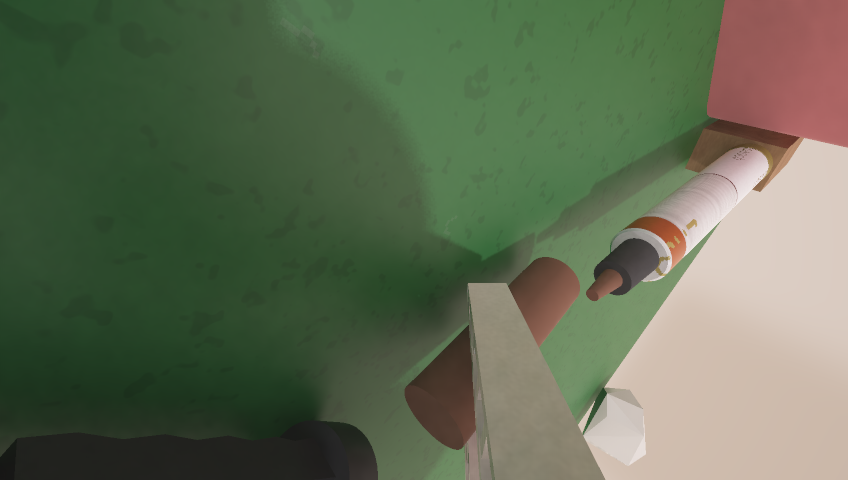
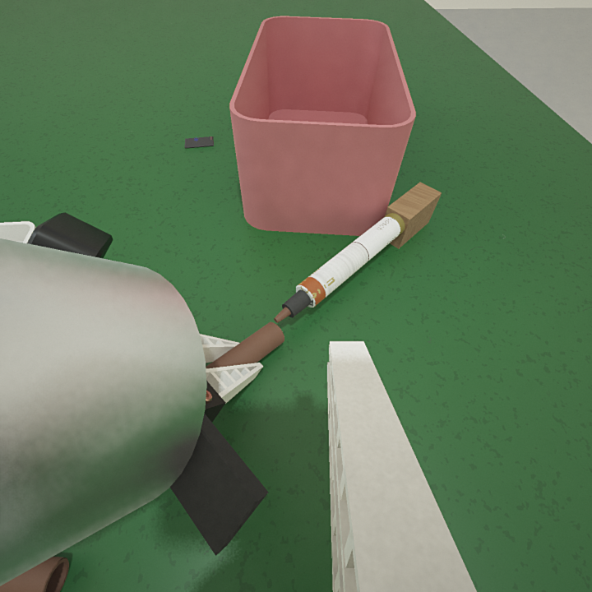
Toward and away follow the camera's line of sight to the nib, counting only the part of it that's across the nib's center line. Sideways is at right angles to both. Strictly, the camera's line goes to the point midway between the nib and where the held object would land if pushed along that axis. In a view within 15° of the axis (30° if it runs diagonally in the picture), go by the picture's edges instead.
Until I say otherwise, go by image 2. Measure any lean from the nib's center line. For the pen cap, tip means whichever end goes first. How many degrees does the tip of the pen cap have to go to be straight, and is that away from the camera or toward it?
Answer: 8°, toward the camera
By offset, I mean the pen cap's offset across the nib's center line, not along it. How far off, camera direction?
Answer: 7.8 mm too far from the camera.
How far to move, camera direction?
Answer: 7.8 mm toward the camera.
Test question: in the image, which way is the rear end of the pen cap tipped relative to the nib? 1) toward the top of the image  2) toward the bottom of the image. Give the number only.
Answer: 1
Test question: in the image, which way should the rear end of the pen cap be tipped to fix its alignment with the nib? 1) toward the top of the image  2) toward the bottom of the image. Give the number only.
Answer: 2
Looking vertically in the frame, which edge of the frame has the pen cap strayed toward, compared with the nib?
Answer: The bottom edge
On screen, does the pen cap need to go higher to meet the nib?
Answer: Yes
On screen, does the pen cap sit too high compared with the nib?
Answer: No
